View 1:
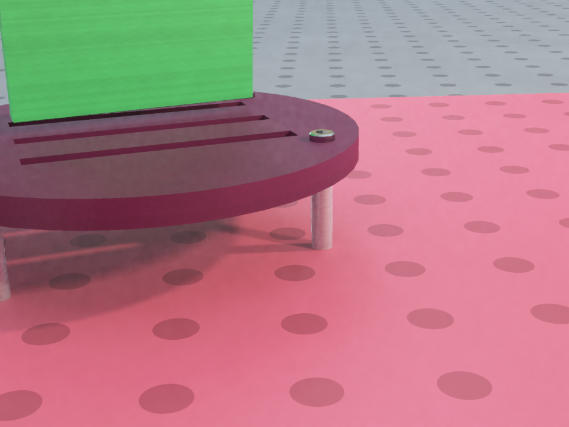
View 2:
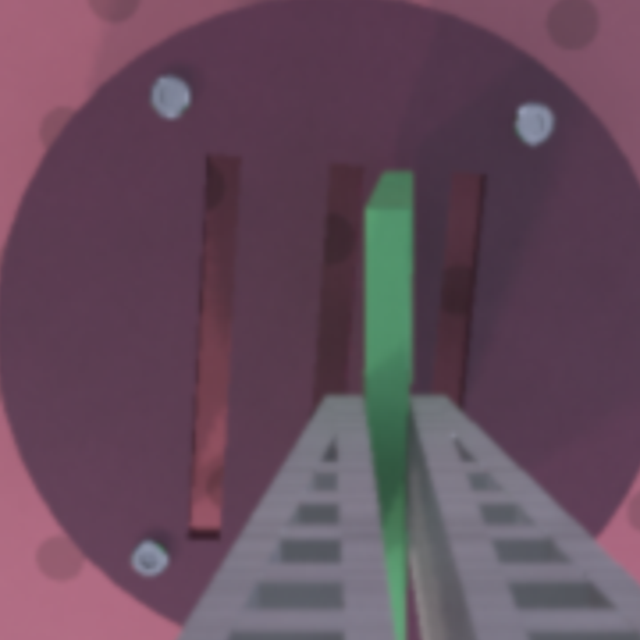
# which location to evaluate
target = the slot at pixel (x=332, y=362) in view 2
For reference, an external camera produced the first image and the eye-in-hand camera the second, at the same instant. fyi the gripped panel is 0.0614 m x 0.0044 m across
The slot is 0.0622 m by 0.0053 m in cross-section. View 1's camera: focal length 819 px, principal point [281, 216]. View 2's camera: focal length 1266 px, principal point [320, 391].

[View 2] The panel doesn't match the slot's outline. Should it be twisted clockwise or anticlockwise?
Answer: clockwise
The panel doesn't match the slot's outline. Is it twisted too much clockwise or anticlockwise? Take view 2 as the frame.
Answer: anticlockwise
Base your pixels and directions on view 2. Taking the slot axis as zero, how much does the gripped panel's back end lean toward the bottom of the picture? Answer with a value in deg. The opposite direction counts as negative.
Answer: 0
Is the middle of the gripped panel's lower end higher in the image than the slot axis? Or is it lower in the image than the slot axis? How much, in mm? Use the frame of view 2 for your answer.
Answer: Lower, 0.7 mm
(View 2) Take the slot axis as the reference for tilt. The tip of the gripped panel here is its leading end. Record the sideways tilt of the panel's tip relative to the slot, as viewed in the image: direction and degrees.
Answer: Right, 5°
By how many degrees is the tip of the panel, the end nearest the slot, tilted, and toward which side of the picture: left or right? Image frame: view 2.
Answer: 5° to the right
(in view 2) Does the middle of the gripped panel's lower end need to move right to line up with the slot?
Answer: No
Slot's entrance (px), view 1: [147, 128]
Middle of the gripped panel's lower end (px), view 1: [137, 107]
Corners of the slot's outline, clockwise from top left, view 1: [13, 139], [263, 114], [270, 119], [14, 144]
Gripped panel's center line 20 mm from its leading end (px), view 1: [133, 27]
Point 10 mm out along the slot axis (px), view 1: [144, 87]
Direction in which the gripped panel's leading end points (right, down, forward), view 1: [-0.02, 0.92, 0.40]
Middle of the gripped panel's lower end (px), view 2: [395, 371]
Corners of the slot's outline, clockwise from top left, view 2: [329, 163], [364, 165], [334, 549], [302, 546]
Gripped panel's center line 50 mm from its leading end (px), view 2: [388, 459]
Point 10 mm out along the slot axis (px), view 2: [333, 376]
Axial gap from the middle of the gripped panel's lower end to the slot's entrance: 3.3 mm
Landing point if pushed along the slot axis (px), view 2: [394, 366]
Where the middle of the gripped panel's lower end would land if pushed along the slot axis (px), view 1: [138, 120]
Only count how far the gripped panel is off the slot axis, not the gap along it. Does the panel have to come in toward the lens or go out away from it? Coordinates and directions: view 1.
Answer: in
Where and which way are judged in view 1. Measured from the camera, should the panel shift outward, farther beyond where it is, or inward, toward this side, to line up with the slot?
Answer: Inward
